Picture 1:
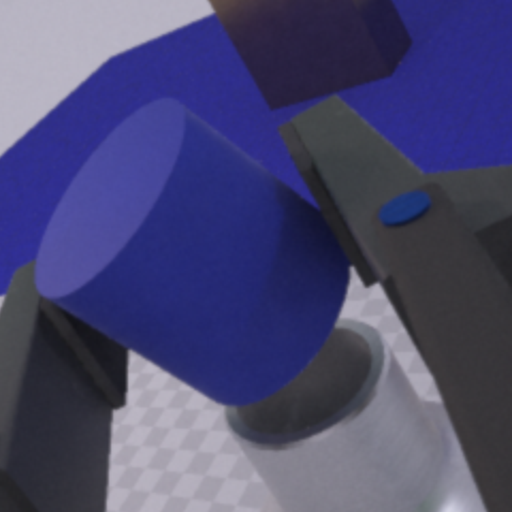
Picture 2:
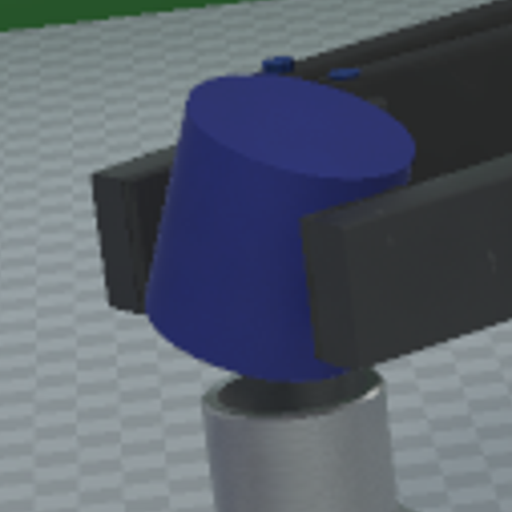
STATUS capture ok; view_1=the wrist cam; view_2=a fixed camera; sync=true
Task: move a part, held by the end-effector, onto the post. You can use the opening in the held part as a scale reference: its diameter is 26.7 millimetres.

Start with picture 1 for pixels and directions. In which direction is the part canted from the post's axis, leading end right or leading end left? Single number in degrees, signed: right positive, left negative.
20

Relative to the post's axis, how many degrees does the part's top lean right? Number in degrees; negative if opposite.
-20

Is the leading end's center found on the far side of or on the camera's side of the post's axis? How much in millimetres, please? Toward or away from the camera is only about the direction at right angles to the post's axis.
4.4 mm to the far side

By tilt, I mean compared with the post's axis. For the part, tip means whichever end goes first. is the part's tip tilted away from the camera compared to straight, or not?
yes
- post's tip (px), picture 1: (301,377)
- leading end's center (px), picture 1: (267,306)
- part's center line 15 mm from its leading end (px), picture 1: (189,252)
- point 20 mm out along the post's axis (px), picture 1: (232,267)
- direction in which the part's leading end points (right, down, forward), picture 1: [0.77, 0.54, 0.32]
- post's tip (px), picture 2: (292,387)
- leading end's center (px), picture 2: (255,327)
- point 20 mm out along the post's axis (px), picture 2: (274,244)
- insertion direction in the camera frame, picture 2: [0.11, 0.89, 0.43]
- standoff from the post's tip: 9.7 mm
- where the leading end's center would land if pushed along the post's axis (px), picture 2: (263,396)
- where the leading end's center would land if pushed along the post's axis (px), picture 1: (299,357)
